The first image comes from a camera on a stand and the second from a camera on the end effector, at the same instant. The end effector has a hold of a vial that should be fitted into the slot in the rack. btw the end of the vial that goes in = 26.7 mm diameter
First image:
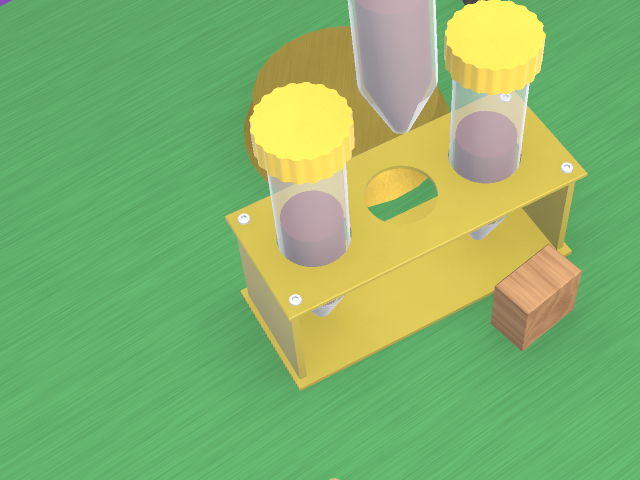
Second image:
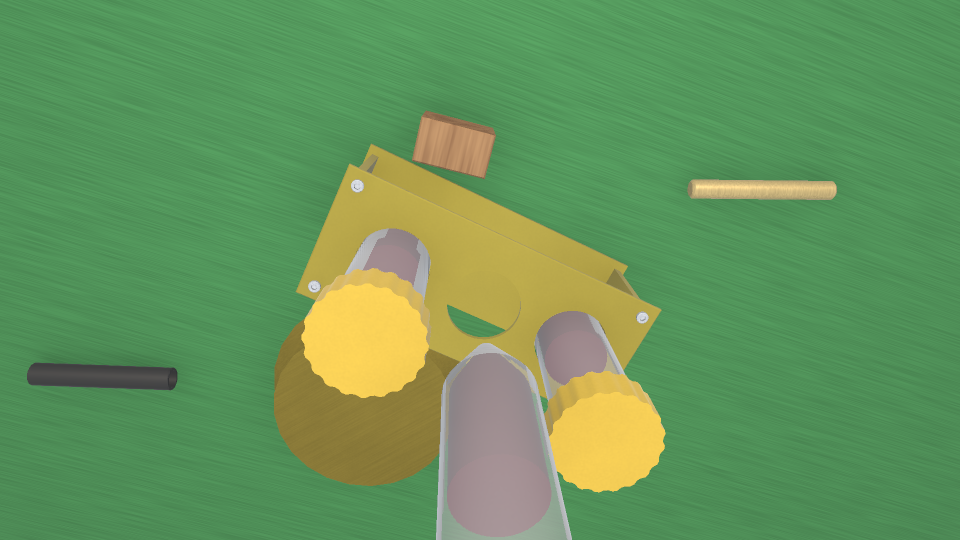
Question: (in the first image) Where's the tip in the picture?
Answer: (401, 126)
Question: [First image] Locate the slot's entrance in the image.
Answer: (400, 194)
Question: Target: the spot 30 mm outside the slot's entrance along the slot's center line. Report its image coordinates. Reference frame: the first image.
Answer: (400, 142)
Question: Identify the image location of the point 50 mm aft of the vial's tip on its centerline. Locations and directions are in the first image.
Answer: (393, 20)
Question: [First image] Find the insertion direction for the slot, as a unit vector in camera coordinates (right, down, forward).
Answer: [0.06, 0.58, 0.81]
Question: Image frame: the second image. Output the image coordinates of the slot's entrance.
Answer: (483, 305)
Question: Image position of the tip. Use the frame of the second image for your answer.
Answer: (486, 352)
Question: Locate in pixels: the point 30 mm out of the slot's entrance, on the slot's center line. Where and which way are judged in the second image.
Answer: (486, 341)
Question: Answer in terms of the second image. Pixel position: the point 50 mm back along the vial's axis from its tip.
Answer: (495, 456)
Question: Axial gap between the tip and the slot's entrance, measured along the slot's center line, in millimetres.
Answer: 37.9 mm
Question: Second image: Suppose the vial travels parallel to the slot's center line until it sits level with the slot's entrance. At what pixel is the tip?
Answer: (483, 305)
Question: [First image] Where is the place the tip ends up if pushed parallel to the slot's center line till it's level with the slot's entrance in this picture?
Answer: (401, 193)
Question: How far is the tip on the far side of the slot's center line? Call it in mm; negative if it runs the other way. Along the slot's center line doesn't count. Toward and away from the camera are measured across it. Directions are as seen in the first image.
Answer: 0.3
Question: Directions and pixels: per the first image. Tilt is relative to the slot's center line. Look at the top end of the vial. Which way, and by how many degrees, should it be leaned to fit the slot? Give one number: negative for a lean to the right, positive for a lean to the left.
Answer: -3°
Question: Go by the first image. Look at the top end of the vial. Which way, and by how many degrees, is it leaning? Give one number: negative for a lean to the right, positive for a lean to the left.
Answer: +3°
